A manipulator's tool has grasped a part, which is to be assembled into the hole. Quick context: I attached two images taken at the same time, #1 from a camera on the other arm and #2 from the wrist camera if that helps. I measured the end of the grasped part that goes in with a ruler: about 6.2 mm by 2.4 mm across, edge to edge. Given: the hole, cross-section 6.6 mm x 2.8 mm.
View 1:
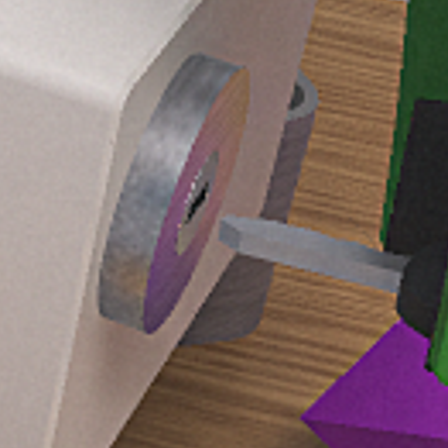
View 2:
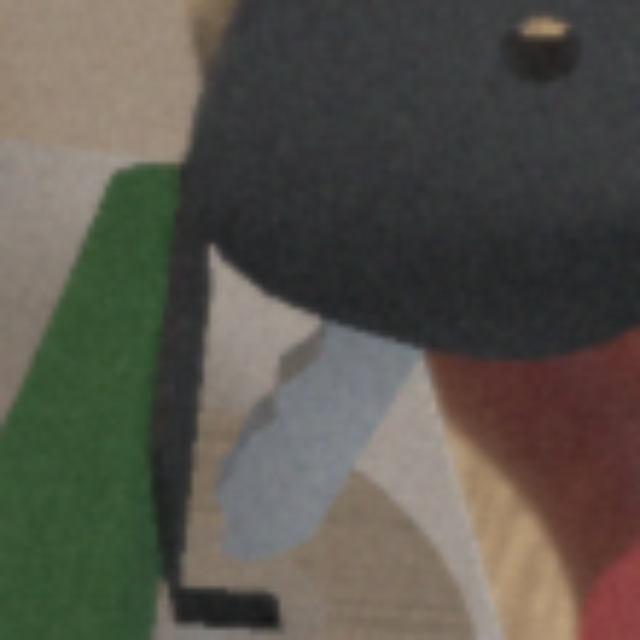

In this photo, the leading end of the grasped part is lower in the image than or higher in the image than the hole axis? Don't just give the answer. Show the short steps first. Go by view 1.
Leading end at (222, 227), hole at (197, 202)
Gap along the axis ≈ 3.3 mm
Pushed straight in, it lands at (193, 217)
Its miss has a component of 15.4 px toward the bottom of the picture
Scale that way ≈ 9.11 px/mm
Offset = 15.4 / 9.11 = 1.7 mm
Answer: Lower

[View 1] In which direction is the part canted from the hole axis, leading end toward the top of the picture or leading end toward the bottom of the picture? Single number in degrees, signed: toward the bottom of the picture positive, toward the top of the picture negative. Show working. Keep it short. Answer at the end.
Leading end at (222, 227)
20 mm back along its center line: (400, 273)
If it were straight, that would be at (396, 289)
The difference has a component of 16.5 px toward the top of the picture
At about 9.38 px/mm, that's 16.5 / 9.38 = 1.8 mm
Its rear end leans asin(1.8 / 20) = 5° that way, so its leading end points toward the bottom of the picture
Answer: +5

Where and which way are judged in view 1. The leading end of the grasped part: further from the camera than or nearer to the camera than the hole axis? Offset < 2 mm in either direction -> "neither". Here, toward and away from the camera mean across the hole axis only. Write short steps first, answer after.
View 1: leading end at (222, 227), hole at (197, 202)
View 2: leading end at (239, 540), hole at (225, 608)
Let g be the gap along the axis, d the offset away from view 1's camera, and s the offset downward in view 1
s ≈ 1.7 mm
In view 1 it looks 3.5 mm out along the axis: 0.98 g + 0.17 d = 3.5
In view 2 it looks -1.0 mm across the axis (right is positive): -1.0 d + 0.08 s = -1.0
Solving: g = 3.4 mm, d = 1.1 mm
Answer: neither

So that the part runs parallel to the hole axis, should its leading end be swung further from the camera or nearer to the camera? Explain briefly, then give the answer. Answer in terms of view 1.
If it were straight, the part would be seen about 81° from end-on
It's seen about 77° from end-on
Its rear end leans 81 - 77 = 4° nearer to the camera, so its leading end points further from the camera
Answer: Nearer

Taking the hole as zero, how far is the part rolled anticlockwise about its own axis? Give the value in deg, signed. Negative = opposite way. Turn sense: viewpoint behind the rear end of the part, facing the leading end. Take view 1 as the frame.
-13
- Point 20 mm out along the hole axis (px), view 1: (371, 263)
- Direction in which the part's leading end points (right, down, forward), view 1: [-0.88, -0.26, 0.39]
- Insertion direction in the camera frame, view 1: [-0.88, -0.34, 0.32]
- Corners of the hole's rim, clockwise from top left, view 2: (166, 584), (275, 592), (284, 632), (173, 625)
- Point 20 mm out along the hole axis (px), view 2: (346, 359)
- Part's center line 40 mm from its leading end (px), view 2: (522, 58)
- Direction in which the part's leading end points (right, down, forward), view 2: [-0.39, 0.74, 0.55]
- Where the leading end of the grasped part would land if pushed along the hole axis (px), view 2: (220, 580)
